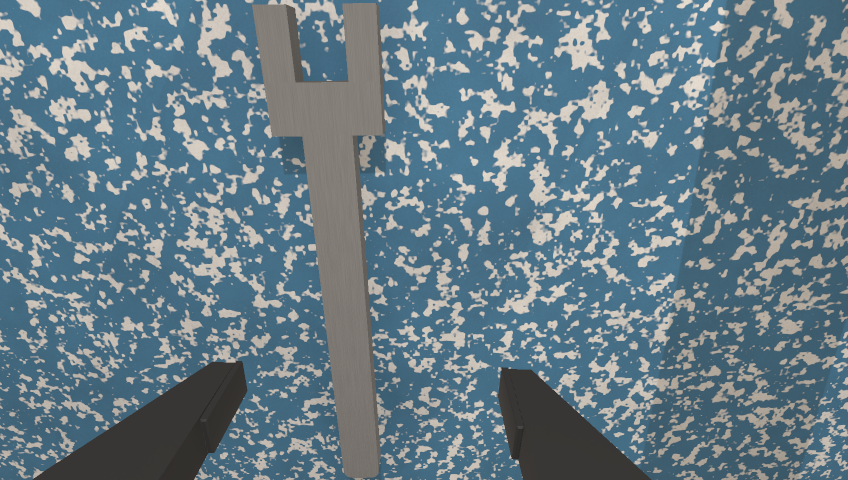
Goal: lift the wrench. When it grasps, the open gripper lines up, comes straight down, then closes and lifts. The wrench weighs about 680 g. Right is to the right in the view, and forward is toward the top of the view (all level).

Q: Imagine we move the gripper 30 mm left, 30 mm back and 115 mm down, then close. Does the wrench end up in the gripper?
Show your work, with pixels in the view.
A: Open fingertips: (284, 269) and (401, 272)
Their height above the table: 7 mm
Way in: clear.
The fingers overlap it by 6 mm from their tips.
Width at the pads: 22 mm
Once gripped, the pads press on it head-on.
Weight: about 680 g
Center of mass: (343, 270), 0 mm horizontally from the middle of where it's gripped
The pads can hold that.
Answer: Yes.

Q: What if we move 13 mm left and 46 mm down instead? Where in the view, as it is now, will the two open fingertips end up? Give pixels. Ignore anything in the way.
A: (261, 281) and (439, 286)

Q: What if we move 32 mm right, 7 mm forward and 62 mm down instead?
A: (397, 242) and (560, 246)

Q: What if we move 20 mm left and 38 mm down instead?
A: (229, 293) and (417, 298)
